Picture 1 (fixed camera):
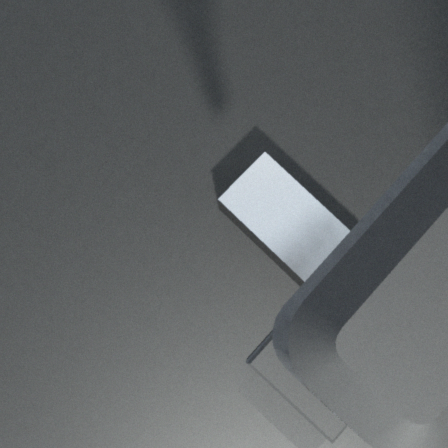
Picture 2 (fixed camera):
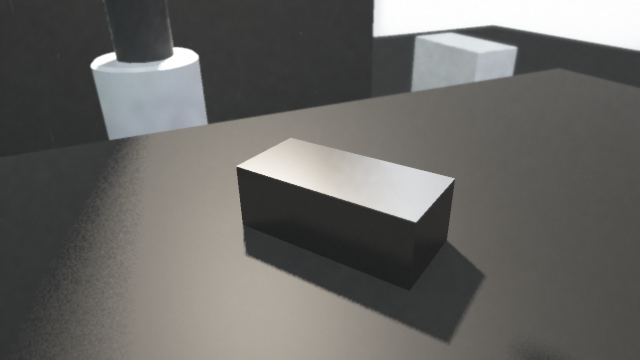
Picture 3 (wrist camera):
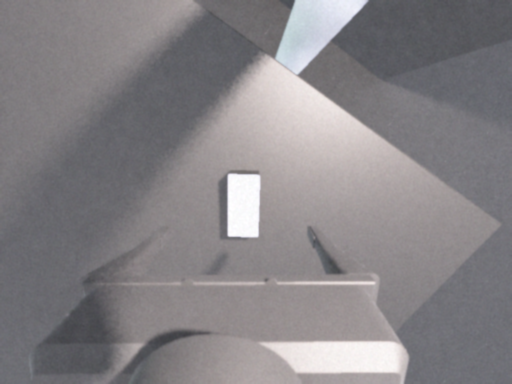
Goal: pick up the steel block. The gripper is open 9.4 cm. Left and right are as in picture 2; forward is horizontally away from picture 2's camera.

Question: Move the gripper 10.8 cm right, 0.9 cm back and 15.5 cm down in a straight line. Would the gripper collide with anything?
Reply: Yes
